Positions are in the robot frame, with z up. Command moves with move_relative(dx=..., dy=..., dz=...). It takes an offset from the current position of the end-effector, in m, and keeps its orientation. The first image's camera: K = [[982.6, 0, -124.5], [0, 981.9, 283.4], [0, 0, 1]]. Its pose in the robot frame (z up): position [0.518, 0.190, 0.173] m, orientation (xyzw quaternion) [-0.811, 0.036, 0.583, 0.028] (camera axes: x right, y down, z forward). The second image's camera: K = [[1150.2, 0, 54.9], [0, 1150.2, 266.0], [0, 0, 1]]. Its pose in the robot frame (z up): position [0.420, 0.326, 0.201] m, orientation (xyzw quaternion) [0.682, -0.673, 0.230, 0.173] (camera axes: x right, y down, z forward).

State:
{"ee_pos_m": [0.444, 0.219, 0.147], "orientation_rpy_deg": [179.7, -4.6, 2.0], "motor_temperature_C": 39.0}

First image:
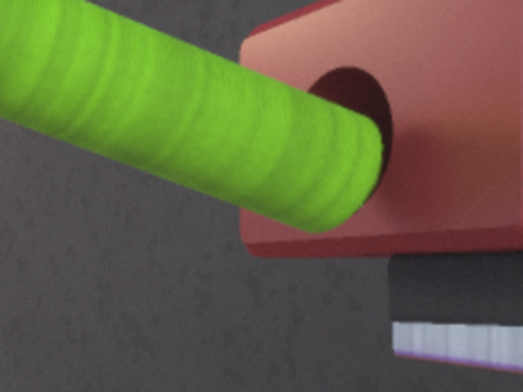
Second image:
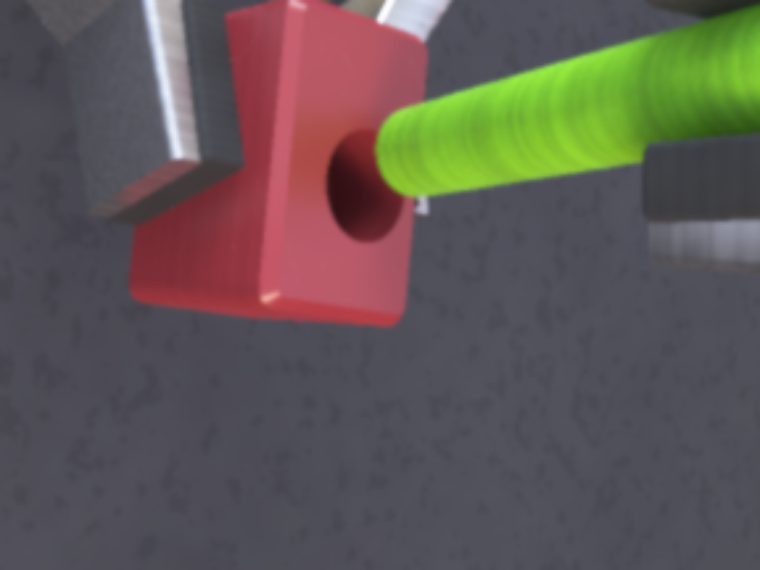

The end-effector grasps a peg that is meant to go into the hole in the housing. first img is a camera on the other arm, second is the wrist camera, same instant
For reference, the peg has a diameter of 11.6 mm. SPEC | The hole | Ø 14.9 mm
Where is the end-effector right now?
[0.444, 0.219, 0.147]
